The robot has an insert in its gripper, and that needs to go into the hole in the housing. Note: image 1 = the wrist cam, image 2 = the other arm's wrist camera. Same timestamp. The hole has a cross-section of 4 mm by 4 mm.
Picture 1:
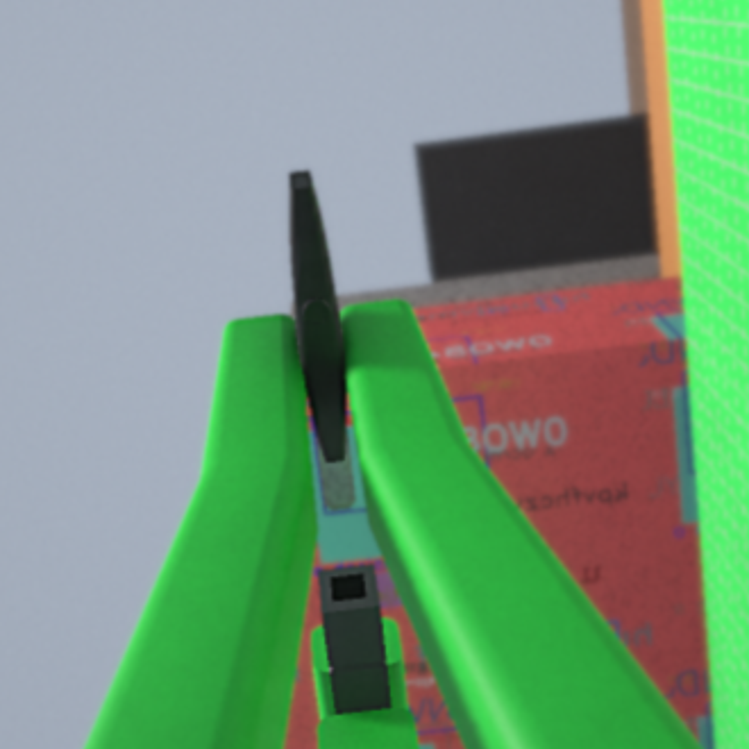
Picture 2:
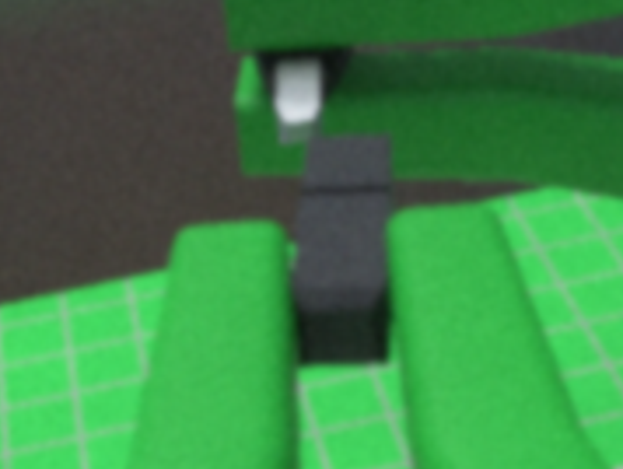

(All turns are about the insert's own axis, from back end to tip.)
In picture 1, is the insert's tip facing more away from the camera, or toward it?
away
